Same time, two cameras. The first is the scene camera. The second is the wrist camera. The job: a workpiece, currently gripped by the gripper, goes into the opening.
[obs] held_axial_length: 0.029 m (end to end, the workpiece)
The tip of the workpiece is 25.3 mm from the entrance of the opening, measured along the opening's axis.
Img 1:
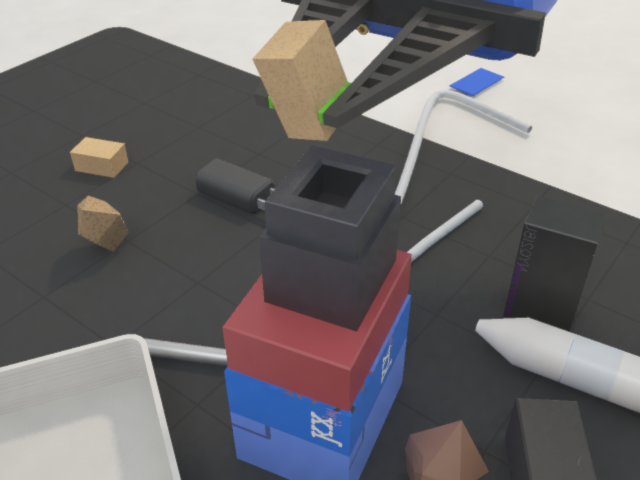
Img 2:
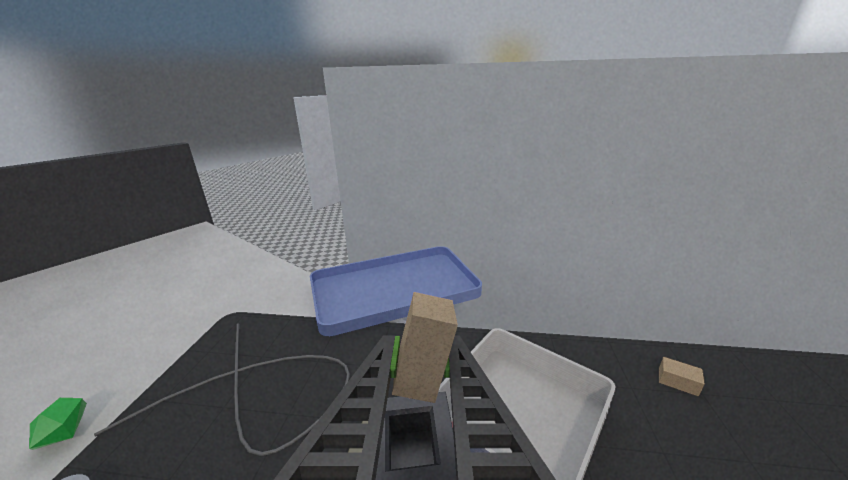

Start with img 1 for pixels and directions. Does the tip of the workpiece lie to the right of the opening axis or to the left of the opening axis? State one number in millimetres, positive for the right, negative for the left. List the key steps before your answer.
Bottom at (322, 120), opening at (332, 182)
Gap along the axis ≈ 25.3 mm
Pushed straight in, it lands at (322, 185)
Its miss has a component of 9.8 px to the left
Scale that way ≈ 2.95 px/mm
Offset = 9.8 / 2.95 = 3.3 mm
=> -3.3
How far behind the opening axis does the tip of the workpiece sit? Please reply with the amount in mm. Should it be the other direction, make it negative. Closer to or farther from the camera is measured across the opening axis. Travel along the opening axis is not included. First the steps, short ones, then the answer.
Img 1: bottom at (322, 120), opening at (332, 182)
Img 2: bottom at (414, 380), opening at (411, 435)
Let g be the gap along the axis, d the offset away from img 1's camera, and s the offset to the right in img 1
s ≈ -3.3 mm
In img 1 it looks 19.5 mm out along the axis: 0.81 g + 0.58 d = 19.5
In img 2 it looks 16.9 mm out along the axis: 0.56 g - 0.75 d - 0.34 s = 16.9
Solving: g = 25.5 mm, d = -2.0 mm
=> -2.0
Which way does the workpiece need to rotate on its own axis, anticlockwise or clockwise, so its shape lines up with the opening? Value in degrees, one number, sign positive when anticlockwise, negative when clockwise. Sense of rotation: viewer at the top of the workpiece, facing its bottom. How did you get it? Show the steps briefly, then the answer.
Across its bottom, its midline runs from (303, 119) to (341, 121)
Matched to the opening, that would run from (302, 120) to (342, 119)
So it's rolled about 7° clockwise
=> 7
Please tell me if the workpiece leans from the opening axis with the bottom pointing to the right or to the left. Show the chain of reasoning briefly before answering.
Bottom at (322, 120)
20 mm back along its center line: (300, 66)
If it were straight, that would be at (321, 61)
The difference has a component of 21.9 px to the left
At about 3.37 px/mm, that's 21.9 / 3.37 = 6.5 mm
Its top leans asin(6.5 / 20) = 19° that way, so its bottom points to the right
=> Right
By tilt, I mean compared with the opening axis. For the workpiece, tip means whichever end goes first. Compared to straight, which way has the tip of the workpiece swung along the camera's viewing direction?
Away from the camera
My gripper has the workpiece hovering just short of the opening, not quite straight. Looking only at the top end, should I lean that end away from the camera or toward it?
Away from the camera.
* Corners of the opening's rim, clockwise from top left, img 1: (322, 160), (366, 171), (343, 205), (296, 193)
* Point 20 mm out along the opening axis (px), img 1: (332, 131)
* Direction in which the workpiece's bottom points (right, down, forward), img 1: [0.33, 0.68, 0.65]
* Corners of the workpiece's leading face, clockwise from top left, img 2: (396, 361), (433, 369), (435, 403), (391, 394)
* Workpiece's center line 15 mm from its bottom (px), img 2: (424, 344)
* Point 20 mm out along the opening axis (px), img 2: (409, 399)
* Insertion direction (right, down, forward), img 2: [0.01, 0.90, 0.44]
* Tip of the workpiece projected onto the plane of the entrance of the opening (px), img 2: (416, 427)
